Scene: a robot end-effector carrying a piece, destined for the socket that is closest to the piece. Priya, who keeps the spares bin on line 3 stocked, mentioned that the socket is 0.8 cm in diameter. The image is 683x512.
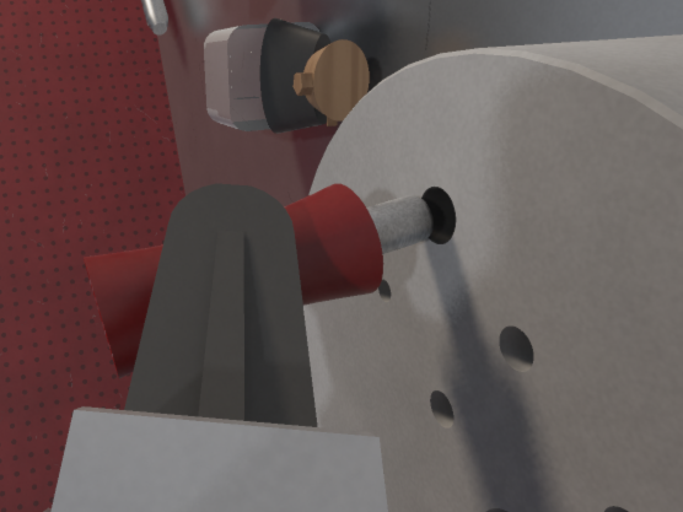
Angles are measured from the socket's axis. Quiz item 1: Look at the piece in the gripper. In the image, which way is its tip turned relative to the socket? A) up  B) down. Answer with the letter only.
A
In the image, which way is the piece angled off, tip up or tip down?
Tip up
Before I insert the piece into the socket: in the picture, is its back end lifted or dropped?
Dropped
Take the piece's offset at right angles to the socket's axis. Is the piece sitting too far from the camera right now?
Yes
